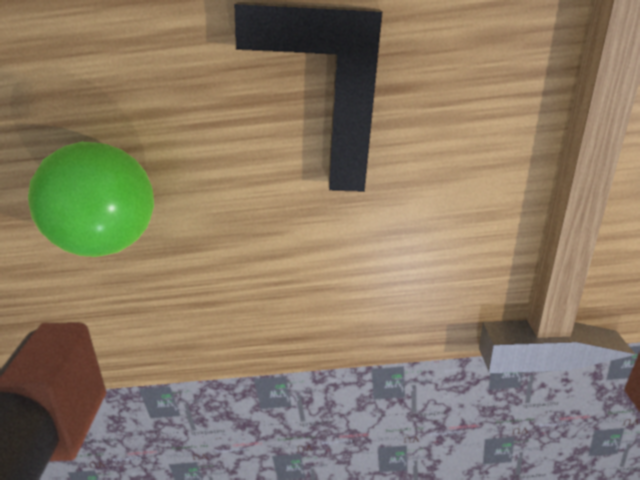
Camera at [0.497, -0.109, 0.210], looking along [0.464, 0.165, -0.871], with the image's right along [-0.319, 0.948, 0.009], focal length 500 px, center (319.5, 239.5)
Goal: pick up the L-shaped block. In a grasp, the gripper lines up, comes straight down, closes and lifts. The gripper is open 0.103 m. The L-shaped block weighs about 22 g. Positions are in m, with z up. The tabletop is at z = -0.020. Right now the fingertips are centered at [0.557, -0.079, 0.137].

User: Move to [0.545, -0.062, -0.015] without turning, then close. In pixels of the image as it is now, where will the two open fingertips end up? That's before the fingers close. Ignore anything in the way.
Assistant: [265, 112] and [492, 112]

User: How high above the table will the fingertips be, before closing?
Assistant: 0.005 m

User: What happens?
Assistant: It's held firmly, and lifts cleanly.
